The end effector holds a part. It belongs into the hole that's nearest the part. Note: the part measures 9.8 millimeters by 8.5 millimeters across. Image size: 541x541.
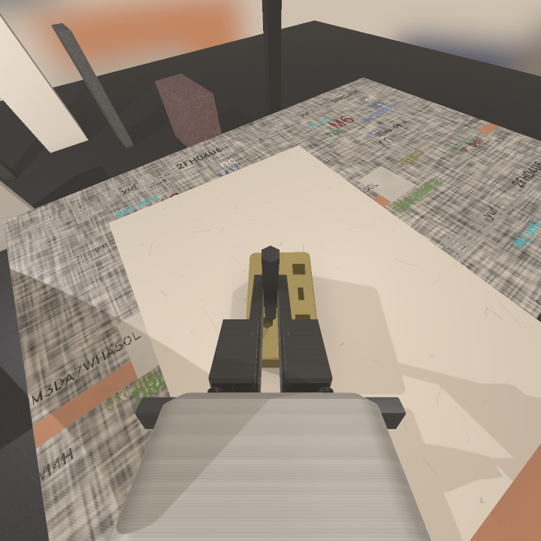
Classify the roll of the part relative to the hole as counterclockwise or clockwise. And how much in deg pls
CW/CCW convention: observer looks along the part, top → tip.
0 degrees
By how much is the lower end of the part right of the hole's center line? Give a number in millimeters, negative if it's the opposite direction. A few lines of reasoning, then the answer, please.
Tip at [270, 315], hole at [267, 322]
Gap along the axis ≈ 12.3 mm
Pushed straight in, it lands at [270, 320]
Its miss has a component of 4.0 px right
Scale that way ≈ 1.21 px/mm
Offset = 4.0 / 1.21 = 3.3 mm
So: 3.3
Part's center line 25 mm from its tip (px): [270, 302]
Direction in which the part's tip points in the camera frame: [0.00, 0.53, 0.85]
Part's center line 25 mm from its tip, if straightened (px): [269, 302]
